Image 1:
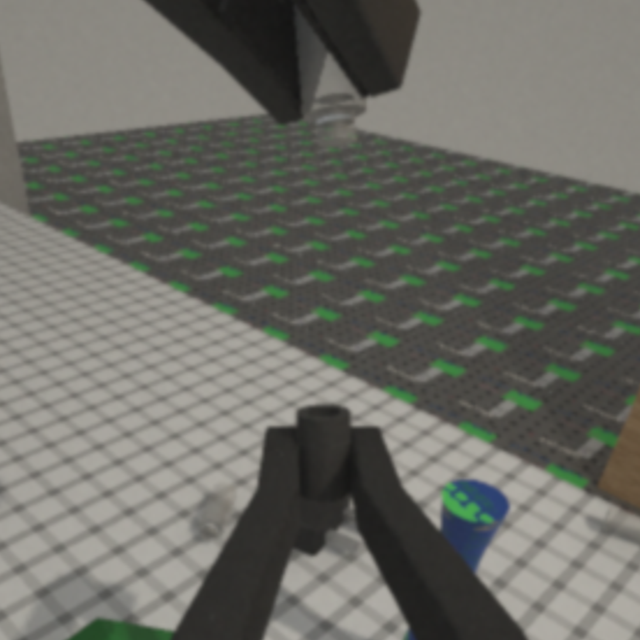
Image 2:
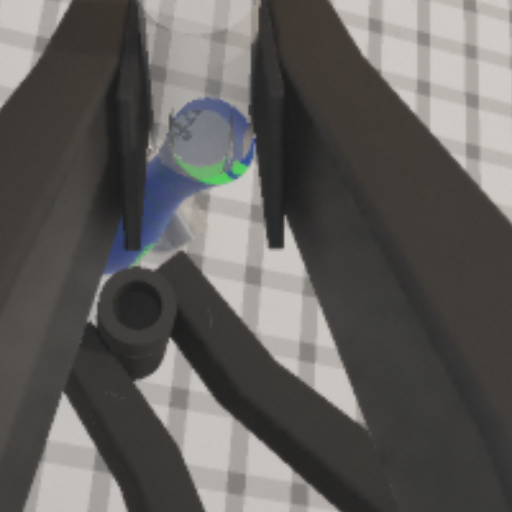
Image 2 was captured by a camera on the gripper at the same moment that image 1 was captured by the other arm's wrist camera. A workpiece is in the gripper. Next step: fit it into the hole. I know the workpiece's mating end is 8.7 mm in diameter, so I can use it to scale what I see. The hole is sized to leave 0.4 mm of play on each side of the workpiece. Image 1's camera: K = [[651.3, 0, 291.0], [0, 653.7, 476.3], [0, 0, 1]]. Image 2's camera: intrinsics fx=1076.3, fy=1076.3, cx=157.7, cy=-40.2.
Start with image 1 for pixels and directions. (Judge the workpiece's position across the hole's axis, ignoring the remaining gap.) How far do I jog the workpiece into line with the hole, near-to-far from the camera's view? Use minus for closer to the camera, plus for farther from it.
+3.5 mm
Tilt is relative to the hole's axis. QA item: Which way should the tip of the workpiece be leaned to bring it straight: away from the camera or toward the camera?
The tip should be leaned 6° away from the camera.
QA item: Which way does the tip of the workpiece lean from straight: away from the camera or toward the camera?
The tip leans 6° toward the camera.
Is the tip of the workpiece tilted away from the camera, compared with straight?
No
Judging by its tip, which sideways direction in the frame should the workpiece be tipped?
Left
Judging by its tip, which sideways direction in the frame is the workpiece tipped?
Right
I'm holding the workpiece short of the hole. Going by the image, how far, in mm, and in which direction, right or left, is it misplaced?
3.6 mm, right
